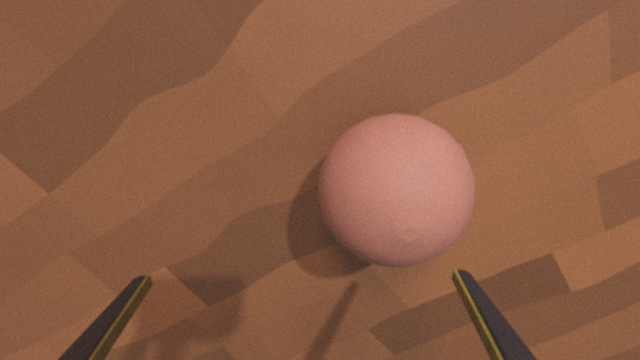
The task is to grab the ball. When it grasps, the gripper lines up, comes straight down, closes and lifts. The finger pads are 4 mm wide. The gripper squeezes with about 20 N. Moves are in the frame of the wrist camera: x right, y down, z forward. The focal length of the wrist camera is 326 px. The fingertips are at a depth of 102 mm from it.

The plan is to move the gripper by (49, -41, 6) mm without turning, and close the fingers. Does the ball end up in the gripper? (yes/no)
no

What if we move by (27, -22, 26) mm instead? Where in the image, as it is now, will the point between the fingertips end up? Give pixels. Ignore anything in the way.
(372, 201)

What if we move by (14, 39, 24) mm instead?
(340, 359)

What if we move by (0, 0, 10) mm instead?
(301, 268)

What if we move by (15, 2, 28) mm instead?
(342, 262)

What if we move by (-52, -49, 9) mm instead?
(147, 124)
